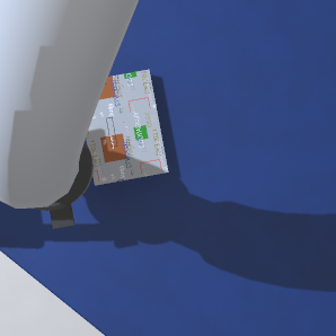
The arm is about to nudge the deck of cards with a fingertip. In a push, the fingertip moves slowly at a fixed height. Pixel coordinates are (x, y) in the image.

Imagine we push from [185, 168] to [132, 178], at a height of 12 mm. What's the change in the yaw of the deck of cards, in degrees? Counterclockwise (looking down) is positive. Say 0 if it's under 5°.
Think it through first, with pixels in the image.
In the image, it goes mostly left.
The center of mass is at [121, 128].
The push's line passes below the center of mass.
Pushing left, below the center of mass, turns it clockwise.
Answer: -27
